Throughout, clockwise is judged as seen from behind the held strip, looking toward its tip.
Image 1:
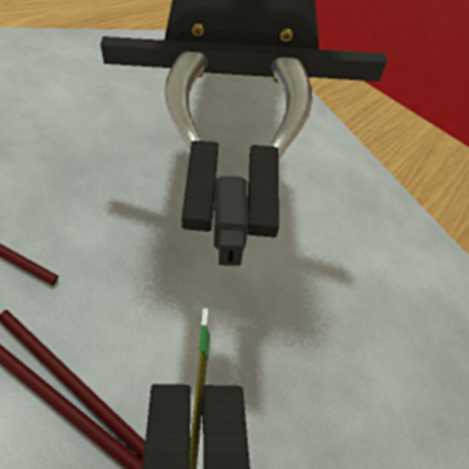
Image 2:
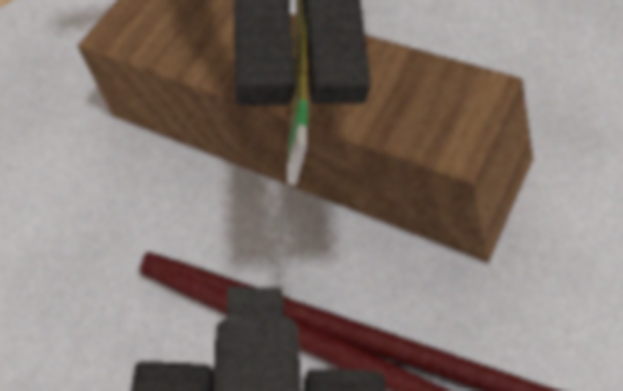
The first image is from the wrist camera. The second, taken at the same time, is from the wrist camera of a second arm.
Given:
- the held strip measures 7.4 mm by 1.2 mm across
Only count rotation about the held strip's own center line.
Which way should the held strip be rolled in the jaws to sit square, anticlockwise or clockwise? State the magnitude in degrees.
10 degrees clockwise
